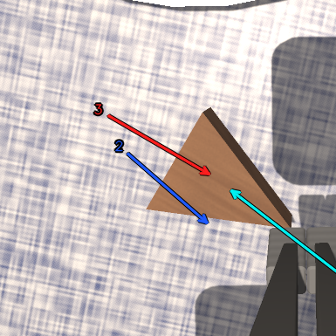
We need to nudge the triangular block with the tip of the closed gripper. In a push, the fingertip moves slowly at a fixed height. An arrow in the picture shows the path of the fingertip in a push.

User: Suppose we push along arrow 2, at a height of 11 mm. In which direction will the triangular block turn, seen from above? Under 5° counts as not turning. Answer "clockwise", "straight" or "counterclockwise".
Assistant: counterclockwise
